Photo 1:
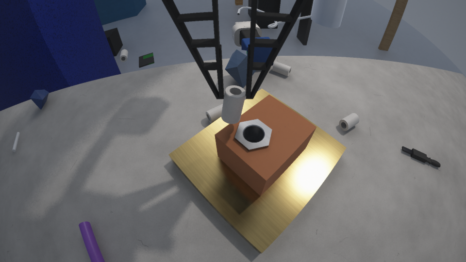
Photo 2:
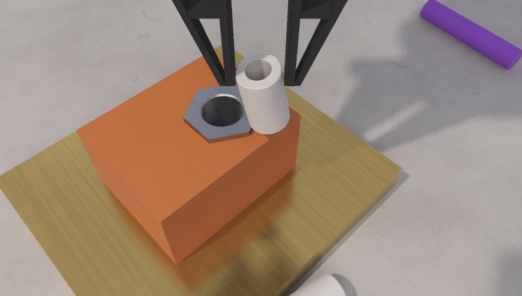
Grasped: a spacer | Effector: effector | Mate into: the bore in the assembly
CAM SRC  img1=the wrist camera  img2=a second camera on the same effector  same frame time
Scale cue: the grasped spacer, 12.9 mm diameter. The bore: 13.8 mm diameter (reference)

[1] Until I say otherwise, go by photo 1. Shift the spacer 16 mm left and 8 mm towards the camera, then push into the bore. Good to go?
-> No. That move goes the wrong way. Tilt the spacer's back end 8° left and 7° towards the camera, pivoting on its tip. Shift the spacer 16 mm right and 8 mm towards the camera. Then guide it straight in.

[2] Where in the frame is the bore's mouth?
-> (253, 133)

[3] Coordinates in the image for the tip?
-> (230, 117)

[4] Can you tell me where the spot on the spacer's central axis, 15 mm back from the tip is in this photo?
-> (234, 99)

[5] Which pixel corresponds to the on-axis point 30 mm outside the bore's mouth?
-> (257, 101)

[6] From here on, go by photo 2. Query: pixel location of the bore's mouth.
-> (222, 109)

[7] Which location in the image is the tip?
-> (269, 116)

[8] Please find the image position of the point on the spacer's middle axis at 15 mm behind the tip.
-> (261, 85)

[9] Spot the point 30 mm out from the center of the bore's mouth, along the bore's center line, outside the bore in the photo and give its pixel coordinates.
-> (214, 36)

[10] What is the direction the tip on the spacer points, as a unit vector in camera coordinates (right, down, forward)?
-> [0.15, 0.52, 0.84]

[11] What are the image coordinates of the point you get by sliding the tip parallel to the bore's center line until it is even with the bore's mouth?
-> (268, 130)

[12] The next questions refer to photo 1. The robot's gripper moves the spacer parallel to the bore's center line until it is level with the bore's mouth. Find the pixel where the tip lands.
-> (230, 123)

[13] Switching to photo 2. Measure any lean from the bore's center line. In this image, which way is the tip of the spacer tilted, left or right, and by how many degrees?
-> Right, 9 degrees

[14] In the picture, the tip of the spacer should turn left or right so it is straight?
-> left

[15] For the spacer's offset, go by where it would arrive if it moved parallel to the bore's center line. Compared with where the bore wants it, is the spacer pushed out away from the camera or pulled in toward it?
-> Pulled in

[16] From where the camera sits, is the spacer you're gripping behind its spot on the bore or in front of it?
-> In front
